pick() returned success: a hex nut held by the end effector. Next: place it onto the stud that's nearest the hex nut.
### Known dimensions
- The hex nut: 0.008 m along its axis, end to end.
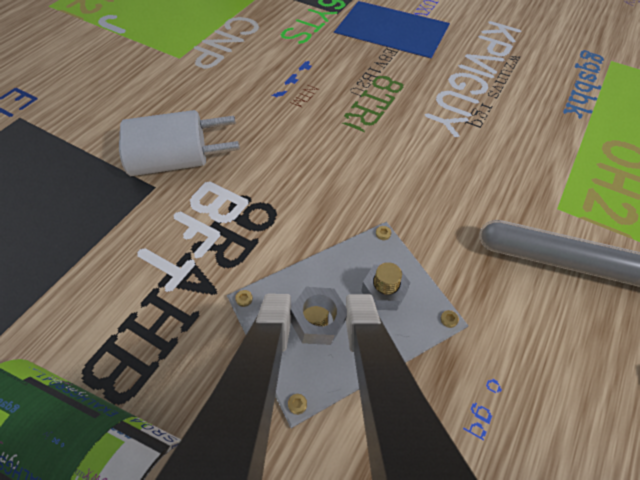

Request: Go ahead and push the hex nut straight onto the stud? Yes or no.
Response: No. Swing the hex nut's rear end 7° left, pivoting on its leading end. Shift the hex nut 1 mm left and 8 mm away from the camera. Then guide it straight on.
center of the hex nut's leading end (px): (316, 321)
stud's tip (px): (315, 309)
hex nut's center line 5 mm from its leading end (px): (318, 314)
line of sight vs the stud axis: 25°
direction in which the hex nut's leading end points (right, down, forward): [-0.13, 0.56, 0.82]
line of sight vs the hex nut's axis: 25°
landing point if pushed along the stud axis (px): (316, 331)
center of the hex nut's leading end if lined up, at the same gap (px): (314, 298)
